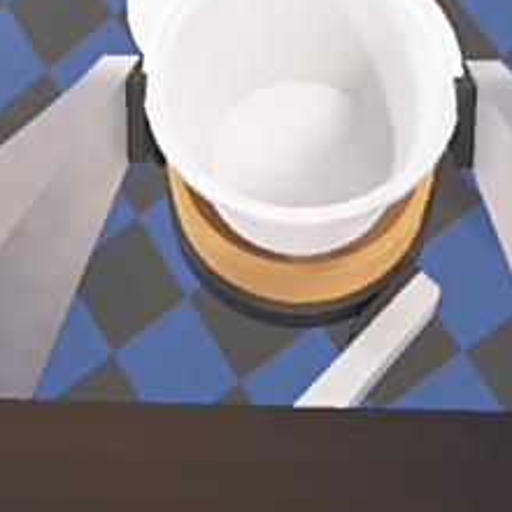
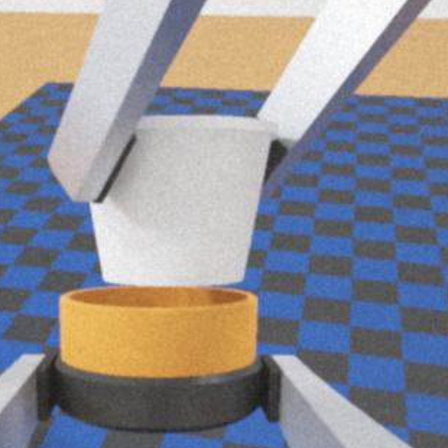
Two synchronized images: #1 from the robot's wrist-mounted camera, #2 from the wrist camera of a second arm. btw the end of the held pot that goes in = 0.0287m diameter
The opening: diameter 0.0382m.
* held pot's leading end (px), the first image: (300, 163)
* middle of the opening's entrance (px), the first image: (300, 146)
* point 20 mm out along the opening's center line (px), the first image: (301, 88)
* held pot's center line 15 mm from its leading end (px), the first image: (301, 120)
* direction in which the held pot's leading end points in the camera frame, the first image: [0.03, 0.49, 0.87]
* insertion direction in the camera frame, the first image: [0.03, 0.49, 0.87]
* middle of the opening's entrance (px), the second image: (157, 295)
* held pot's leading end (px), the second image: (172, 278)
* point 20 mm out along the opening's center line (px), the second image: (158, 199)
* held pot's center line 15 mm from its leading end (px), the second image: (173, 204)
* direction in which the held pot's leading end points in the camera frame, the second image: [0.00, 0.98, 0.21]
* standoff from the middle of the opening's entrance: 3.9 mm
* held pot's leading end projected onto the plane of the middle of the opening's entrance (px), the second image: (172, 297)
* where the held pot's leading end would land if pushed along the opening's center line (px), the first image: (300, 173)

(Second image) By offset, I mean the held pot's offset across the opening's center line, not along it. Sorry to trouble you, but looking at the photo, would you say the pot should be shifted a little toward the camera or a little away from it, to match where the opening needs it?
away

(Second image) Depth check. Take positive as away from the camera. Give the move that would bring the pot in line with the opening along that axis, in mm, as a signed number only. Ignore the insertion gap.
+3.3
